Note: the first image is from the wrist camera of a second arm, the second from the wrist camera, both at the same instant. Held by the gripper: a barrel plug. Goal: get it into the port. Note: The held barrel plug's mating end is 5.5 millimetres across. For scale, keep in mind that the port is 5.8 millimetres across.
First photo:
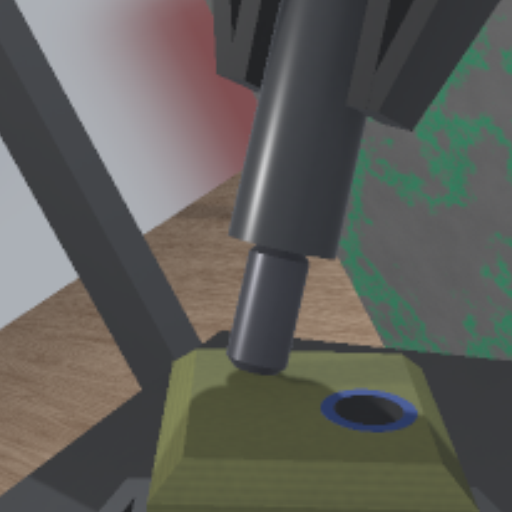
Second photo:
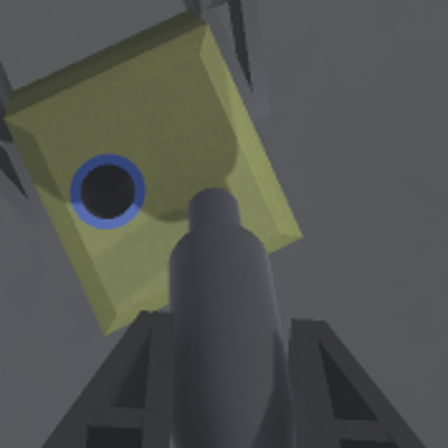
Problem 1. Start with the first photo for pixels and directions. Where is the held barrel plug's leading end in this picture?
x=254, y=369

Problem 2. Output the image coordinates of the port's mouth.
x=368, y=410

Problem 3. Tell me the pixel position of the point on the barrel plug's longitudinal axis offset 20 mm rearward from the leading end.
x=303, y=147

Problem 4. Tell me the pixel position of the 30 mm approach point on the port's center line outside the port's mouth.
x=387, y=47

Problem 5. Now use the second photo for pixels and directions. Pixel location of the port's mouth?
x=107, y=191

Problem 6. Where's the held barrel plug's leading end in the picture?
x=212, y=206

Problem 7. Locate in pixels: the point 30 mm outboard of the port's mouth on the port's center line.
x=125, y=290

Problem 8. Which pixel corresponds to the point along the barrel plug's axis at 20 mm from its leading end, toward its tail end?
x=224, y=327

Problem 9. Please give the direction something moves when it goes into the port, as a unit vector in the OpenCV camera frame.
[-0.14, -0.02, 0.99]

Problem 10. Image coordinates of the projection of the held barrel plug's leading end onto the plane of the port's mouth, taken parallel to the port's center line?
x=212, y=204

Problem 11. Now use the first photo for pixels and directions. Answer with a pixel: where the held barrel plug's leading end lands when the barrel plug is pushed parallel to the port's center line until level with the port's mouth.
x=254, y=376

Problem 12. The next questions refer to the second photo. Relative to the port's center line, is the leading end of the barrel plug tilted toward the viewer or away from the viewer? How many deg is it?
toward, 13.3 deg

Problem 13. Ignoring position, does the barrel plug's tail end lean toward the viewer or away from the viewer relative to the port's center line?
away

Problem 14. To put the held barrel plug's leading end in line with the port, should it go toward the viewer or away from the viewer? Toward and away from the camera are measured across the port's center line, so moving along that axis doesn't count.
toward

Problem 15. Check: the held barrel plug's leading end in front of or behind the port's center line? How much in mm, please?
behind, 5 mm

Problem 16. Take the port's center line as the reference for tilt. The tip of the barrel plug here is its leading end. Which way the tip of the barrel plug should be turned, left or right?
It should be turned to the left.

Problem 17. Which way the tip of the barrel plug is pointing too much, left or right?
It points too much to the right.
